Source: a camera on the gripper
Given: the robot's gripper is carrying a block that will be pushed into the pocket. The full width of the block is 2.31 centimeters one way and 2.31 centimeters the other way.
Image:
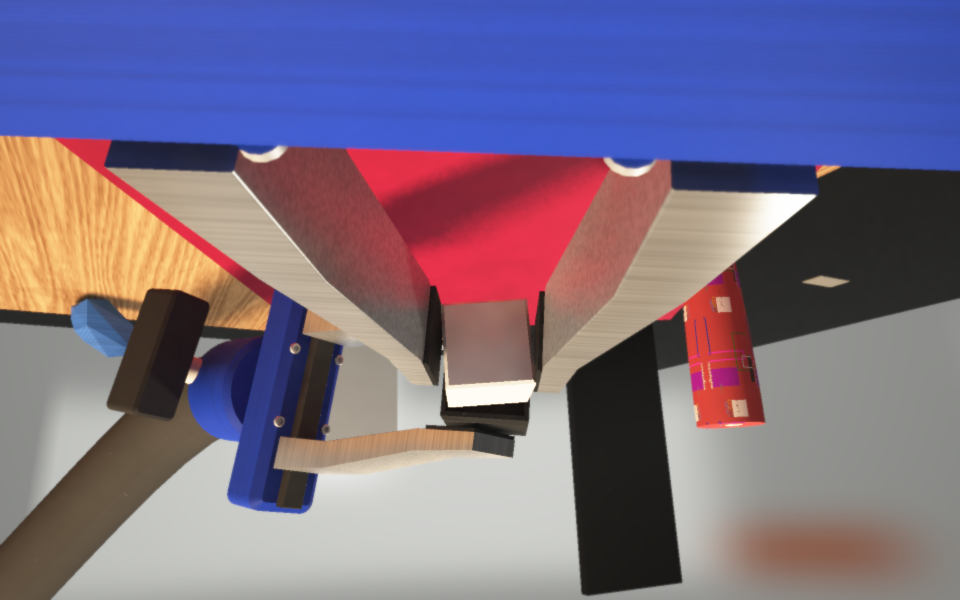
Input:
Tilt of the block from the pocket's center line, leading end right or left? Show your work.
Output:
Leading end at [484, 366]
20 mm back along its center line: [486, 349]
If it were straight, that would be at [482, 349]
The difference has a component of 4.1 px right
At about 3.69 px/mm, that's 4.1 / 3.69 = 1.1 mm
Its rear end leans asin(1.1 / 20) = 3° that way, so its leading end points left
Final answer: left

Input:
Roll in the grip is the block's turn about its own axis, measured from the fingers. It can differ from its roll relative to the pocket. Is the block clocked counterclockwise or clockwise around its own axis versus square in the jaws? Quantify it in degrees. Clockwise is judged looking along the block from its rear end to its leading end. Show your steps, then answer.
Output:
Across its leading end, its midline runs from [449, 369] to [520, 364]
Square in the fingers, that would run from [449, 364] to [520, 369]
So it's rolled about 8° counterclockwise
Final answer: counterclockwise, 8°

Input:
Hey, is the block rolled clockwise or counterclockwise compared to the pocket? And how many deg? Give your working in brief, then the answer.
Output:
Across its leading end, its midline runs from [449, 369] to [520, 364]
Matched to the pocket, that would run from [449, 364] to [520, 369]
So it's rolled about 8° counterclockwise
Final answer: counterclockwise, 8°

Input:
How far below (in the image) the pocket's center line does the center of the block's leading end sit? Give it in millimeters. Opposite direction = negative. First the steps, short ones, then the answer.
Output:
Leading end at [484, 366], pocket at [487, 374]
Gap along the axis ≈ 10.0 mm
Pushed straight in, it lands at [485, 374]
Its miss has a component of 0.2 px up in the image
Scale that way ≈ 3.11 px/mm
Offset = 0.2 / 3.11 = 0.1 mm
Final answer: -0.1

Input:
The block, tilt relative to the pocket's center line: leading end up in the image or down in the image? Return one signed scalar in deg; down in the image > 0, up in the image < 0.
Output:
0
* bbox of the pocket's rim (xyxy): [445, 334, 527, 415]
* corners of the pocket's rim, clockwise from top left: [451, 334], [527, 338], [524, 415], [445, 410]
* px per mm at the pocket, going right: 3.2
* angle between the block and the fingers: 3°
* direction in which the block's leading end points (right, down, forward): [-0.01, 0.33, 0.94]
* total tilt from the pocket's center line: 3°
